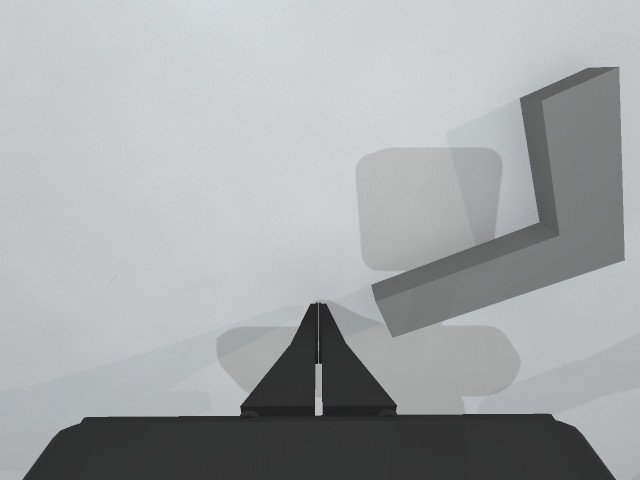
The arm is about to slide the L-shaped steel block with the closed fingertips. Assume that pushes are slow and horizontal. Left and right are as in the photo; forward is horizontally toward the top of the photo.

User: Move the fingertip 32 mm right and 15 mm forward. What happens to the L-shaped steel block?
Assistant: It slides along with almost no turn.
